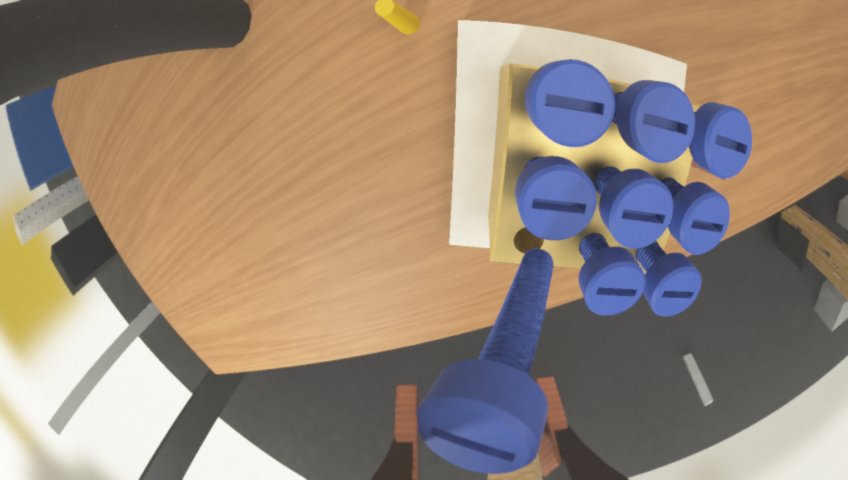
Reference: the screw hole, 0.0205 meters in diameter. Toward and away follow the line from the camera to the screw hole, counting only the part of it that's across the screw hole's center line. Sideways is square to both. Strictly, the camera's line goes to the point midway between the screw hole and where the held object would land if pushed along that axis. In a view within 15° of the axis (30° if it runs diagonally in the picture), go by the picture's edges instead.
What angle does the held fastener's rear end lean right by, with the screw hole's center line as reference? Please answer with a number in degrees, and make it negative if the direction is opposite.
-13

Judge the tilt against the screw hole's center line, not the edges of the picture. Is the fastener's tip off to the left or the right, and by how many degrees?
The right, 13°

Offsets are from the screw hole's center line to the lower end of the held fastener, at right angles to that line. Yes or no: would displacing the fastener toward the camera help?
Yes

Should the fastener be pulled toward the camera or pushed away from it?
pulled

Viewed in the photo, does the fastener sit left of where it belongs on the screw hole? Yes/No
No

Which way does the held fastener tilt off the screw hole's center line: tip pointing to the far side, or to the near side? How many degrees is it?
Far side, 12°

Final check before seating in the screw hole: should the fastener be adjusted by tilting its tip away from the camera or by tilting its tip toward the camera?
It should be adjusted by tilting its tip 12° toward the camera.

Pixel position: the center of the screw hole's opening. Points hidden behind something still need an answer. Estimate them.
[528, 240]

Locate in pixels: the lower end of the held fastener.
[537, 262]

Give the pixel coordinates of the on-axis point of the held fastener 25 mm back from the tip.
[531, 282]

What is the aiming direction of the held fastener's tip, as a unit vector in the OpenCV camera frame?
[0.43, -0.36, 0.83]

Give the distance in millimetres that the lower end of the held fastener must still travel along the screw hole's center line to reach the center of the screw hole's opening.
23.4 mm

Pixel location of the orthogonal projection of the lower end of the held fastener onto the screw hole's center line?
[533, 259]

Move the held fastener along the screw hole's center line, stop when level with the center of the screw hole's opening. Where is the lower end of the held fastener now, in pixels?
[532, 243]
